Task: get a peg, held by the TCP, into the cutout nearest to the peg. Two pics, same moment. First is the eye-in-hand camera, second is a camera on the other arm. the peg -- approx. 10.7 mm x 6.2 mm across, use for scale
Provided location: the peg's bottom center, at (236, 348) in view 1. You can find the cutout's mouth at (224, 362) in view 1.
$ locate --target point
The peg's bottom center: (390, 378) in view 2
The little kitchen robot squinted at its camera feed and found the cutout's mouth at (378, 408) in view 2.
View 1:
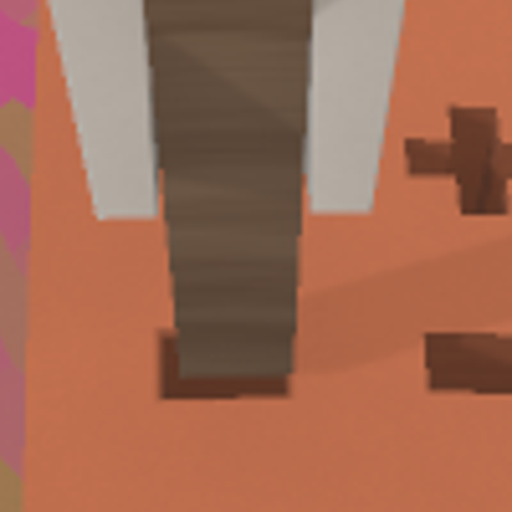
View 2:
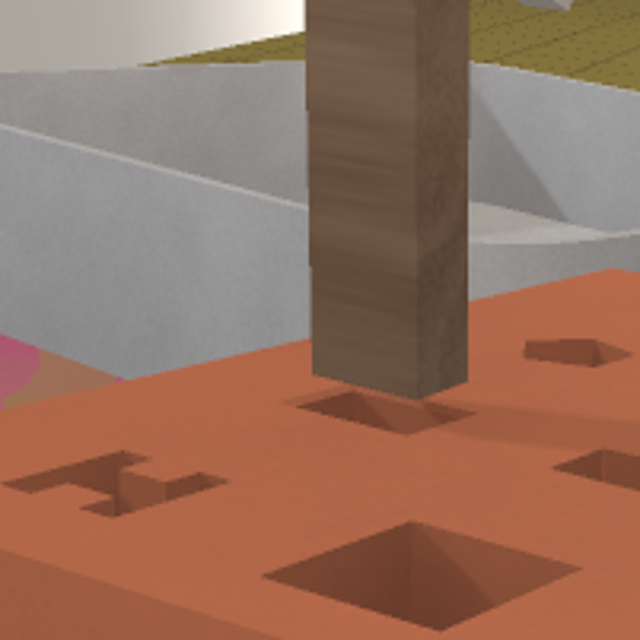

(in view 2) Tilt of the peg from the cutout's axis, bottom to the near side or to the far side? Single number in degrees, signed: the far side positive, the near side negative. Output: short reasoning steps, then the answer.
If it were straight, the peg would be seen about 75° from end-on
It's seen about 72° from end-on
Its top leans 75 - 72 = 3° to the near side, so its bottom points to the far side
So: 3
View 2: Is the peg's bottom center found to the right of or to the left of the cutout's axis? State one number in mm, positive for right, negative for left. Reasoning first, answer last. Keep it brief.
Bottom at (390, 378), cutout at (378, 408)
Gap along the axis ≈ 2.7 mm
Pushed straight in, it lands at (389, 410)
Its miss has a component of 10.9 px right
Scale that way ≈ 12.85 px/mm
Offset = 10.9 / 12.85 = 0.8 mm
So: 0.8
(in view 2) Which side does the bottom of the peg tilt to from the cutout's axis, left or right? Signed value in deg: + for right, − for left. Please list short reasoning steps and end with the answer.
Bottom at (390, 378)
20 mm back along its center line: (388, 133)
If it were straight, that would be at (398, 131)
The difference has a component of 10.9 px left
At about 13.31 px/mm, that's 10.9 / 13.31 = 0.8 mm
Its top leans asin(0.8 / 20) = 2° that way, so its bottom points right
So: 2
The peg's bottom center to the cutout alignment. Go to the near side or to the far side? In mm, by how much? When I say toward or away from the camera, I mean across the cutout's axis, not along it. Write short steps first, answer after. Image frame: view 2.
View 2: bottom at (390, 378), cutout at (378, 408)
View 1: bottom at (236, 348), cutout at (224, 362)
Let g be the gap along the axis, d the offset away from view 2's camera, and s the offset to the right in view 2
s ≈ 0.8 mm
In view 2 it looks 2.4 mm out along the axis: 0.96 g + 0.28 d = 2.4
In view 1 it looks 1.1 mm across the axis (right is positive): -0.65 d + 0.76 s = 1.1
Solving: g = 2.7 mm, d = -0.8 mm
So: far side, 0.8 mm
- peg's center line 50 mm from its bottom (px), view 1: (228, 24)
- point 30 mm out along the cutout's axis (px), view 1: (218, 180)
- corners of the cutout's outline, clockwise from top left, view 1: (161, 332), (286, 329), (289, 394), (161, 397)
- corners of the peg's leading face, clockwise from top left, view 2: (311, 374), (365, 356), (468, 381), (417, 400)
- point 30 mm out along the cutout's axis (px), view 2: (390, 37)
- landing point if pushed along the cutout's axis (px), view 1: (236, 362)
